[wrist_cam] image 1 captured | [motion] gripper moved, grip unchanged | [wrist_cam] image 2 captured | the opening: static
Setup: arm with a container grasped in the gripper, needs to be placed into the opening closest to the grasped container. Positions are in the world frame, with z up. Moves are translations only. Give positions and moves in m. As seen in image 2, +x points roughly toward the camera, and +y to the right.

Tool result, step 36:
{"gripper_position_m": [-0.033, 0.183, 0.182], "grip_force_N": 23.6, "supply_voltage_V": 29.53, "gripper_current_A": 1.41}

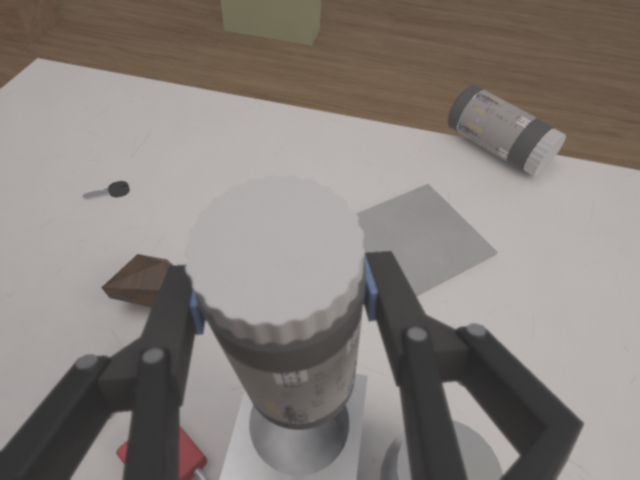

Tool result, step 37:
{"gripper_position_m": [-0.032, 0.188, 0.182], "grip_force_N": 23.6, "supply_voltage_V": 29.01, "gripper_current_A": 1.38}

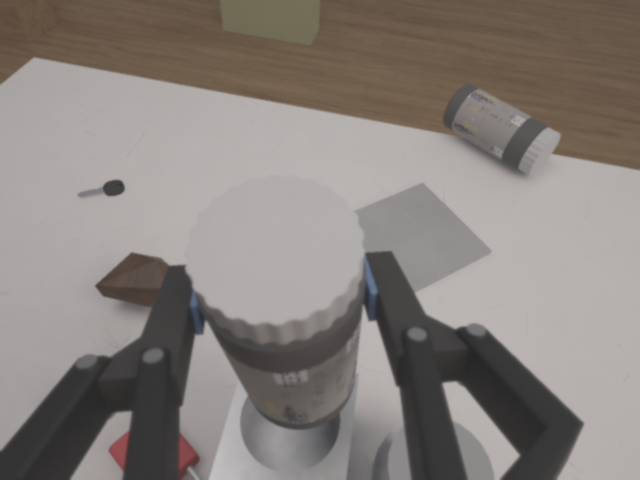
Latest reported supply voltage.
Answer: 29.01 V
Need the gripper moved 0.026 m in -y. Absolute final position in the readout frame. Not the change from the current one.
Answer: [-0.032, 0.162, 0.182]
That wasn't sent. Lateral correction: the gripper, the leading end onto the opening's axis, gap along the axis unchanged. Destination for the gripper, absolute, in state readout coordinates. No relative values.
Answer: [-0.027, 0.184, 0.182]
